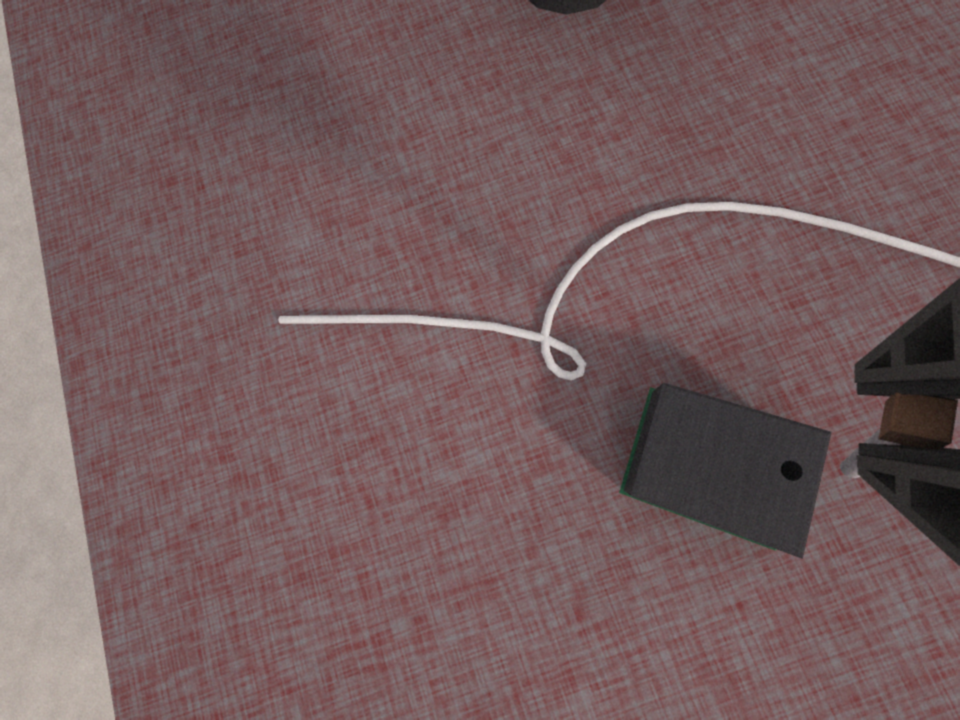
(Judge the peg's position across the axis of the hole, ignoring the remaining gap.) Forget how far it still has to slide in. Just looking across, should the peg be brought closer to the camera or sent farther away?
closer

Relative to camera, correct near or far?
Near

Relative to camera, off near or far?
Far

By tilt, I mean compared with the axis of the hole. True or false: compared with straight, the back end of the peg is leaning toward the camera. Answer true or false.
true

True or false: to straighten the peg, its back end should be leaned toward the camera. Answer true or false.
false

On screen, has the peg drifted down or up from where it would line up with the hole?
Up

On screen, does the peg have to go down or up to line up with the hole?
Down

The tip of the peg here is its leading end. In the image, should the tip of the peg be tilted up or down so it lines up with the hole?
up

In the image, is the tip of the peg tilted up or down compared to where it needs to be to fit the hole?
down
